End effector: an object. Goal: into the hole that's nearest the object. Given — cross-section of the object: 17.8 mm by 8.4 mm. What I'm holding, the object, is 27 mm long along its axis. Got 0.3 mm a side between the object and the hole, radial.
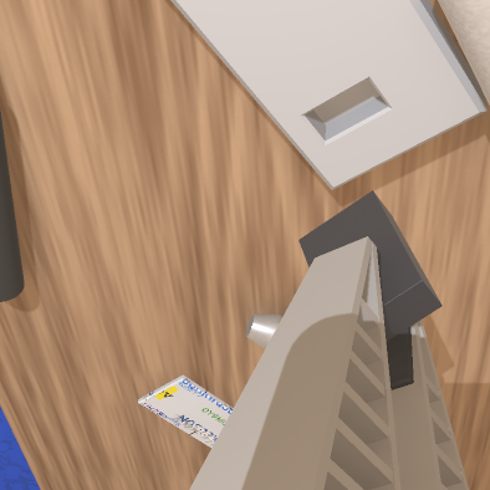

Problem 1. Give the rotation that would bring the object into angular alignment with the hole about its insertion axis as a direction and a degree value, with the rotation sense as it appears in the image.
anticlockwise 3 deg
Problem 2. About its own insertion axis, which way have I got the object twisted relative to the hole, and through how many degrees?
Clockwise, through 3 degrees.
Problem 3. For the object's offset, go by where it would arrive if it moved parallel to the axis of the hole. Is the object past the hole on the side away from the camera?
Yes
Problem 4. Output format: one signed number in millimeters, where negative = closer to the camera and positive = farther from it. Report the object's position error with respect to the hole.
1.3
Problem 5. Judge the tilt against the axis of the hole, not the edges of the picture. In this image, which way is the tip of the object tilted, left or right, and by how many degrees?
Left, 17 degrees
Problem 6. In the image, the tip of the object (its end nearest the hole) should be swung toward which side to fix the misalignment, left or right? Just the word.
right
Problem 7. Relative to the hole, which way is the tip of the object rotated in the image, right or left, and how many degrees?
Left, 17 degrees
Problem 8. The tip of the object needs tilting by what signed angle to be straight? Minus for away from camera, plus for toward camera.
+3°
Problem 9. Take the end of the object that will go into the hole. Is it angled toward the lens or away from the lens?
Away from the lens
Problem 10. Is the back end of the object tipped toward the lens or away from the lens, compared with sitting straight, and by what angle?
Toward the lens, 3°
